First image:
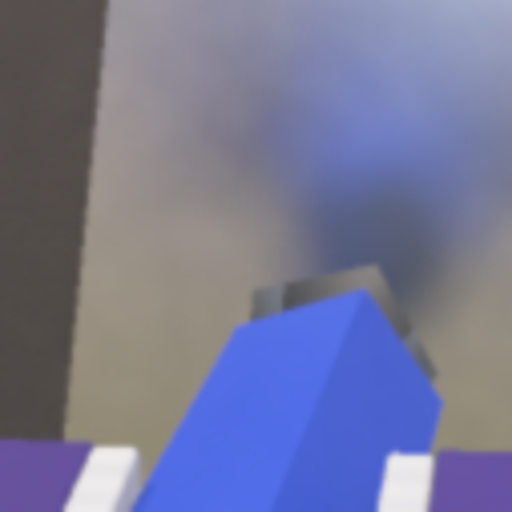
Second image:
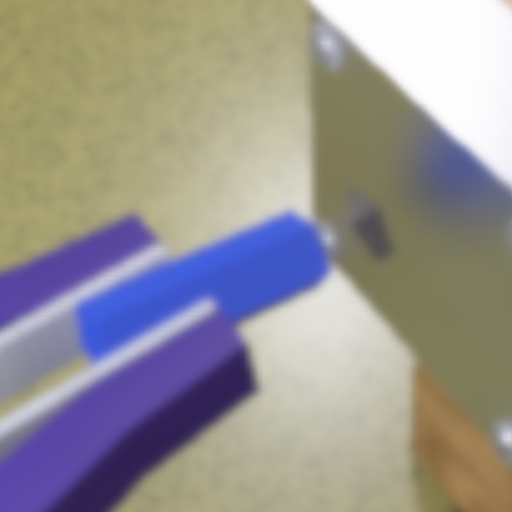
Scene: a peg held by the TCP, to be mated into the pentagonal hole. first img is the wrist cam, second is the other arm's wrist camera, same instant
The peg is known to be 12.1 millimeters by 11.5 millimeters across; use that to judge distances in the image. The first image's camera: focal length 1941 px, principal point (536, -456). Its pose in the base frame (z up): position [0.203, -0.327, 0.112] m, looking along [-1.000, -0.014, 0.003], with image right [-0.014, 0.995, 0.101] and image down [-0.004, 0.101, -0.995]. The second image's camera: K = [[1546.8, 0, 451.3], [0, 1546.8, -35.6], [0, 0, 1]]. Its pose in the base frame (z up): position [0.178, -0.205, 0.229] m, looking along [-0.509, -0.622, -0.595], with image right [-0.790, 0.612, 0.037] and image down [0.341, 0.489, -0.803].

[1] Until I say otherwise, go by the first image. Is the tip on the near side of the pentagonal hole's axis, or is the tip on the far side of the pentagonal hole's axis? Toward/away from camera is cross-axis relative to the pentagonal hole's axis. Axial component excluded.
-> Near side
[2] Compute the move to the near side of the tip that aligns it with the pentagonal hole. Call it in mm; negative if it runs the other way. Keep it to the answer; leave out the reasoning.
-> -3
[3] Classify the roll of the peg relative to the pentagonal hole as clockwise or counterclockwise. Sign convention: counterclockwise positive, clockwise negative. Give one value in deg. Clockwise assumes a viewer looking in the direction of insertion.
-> 5.3
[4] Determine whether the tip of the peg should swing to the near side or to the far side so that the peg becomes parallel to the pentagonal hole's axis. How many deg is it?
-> 0.9° to the near side
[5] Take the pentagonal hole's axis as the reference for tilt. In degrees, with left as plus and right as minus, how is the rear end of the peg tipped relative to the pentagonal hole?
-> +2.0°
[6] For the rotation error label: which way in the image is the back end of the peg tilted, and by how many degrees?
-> Left, 2.0°
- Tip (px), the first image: (328, 398)
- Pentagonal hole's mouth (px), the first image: (332, 362)
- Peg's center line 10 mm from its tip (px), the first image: (294, 479)
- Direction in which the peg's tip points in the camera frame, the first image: [0.06, 0.03, 1.00]
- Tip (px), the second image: (309, 248)
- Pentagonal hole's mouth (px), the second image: (369, 225)
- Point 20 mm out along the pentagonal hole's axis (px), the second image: (252, 285)
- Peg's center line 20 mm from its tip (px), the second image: (182, 306)
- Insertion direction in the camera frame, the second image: [0.80, -0.33, 0.50]
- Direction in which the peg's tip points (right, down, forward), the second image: [0.82, -0.30, 0.49]
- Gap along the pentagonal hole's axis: 11 mm
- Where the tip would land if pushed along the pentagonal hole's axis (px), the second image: (373, 216)
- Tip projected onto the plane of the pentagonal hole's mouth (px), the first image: (353, 320)
